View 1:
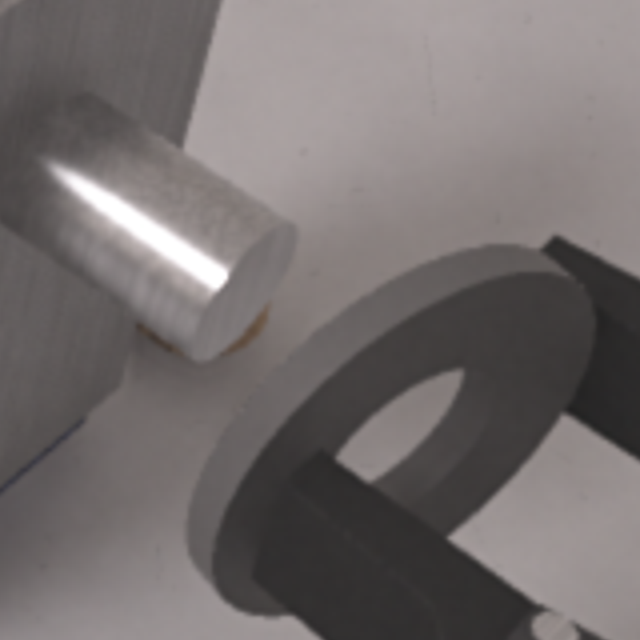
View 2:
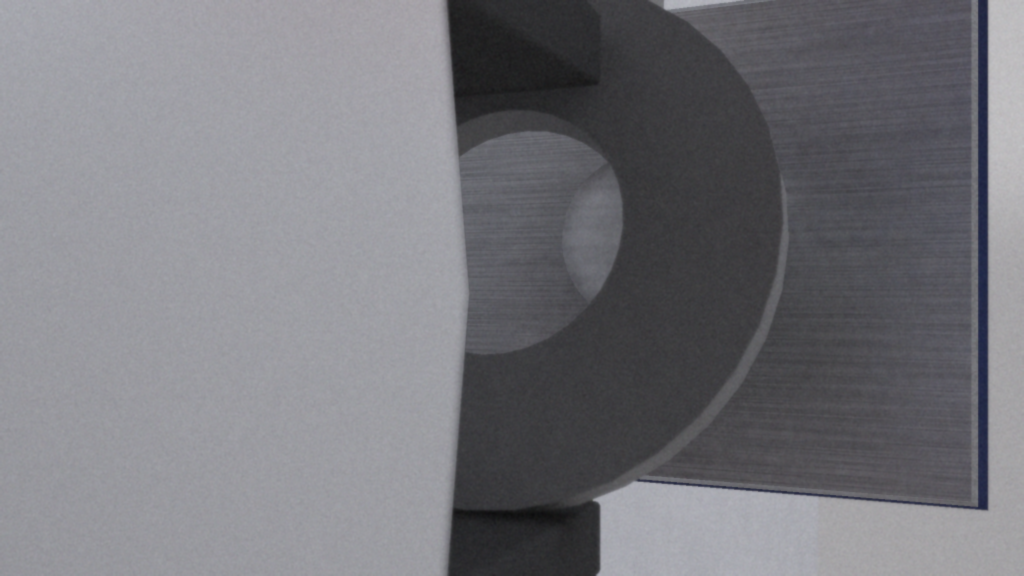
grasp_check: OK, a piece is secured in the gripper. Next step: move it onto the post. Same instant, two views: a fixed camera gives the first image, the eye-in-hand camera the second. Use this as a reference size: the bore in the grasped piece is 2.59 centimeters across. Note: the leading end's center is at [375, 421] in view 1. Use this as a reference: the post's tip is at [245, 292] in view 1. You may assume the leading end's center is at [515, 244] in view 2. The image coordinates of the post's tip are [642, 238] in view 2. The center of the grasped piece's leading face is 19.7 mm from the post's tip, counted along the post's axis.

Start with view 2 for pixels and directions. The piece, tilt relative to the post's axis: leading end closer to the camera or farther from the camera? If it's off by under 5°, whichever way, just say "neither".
neither
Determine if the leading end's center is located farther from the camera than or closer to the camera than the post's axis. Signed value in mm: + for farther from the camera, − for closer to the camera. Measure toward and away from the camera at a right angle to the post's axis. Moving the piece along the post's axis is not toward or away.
7.6
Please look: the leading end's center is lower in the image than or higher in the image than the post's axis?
Lower
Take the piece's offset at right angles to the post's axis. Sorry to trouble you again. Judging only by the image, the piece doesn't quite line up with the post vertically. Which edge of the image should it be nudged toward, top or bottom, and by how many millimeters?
Top, 2.6 mm
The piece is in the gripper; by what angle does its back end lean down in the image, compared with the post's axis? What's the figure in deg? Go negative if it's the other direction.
-16
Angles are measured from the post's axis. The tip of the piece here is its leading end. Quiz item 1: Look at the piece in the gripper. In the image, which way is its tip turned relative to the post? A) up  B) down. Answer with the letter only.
B
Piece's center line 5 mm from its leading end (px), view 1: [404, 450]
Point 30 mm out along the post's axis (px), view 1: [462, 439]
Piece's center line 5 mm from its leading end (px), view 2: [497, 228]
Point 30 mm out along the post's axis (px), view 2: [547, 221]
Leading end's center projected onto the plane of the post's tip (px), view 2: [580, 251]
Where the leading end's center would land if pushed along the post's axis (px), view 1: [239, 328]
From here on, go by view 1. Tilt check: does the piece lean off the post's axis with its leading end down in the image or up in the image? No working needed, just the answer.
Up
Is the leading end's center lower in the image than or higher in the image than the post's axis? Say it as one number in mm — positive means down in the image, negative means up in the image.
4.0
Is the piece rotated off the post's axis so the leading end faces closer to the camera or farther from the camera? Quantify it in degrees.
Farther, 13°
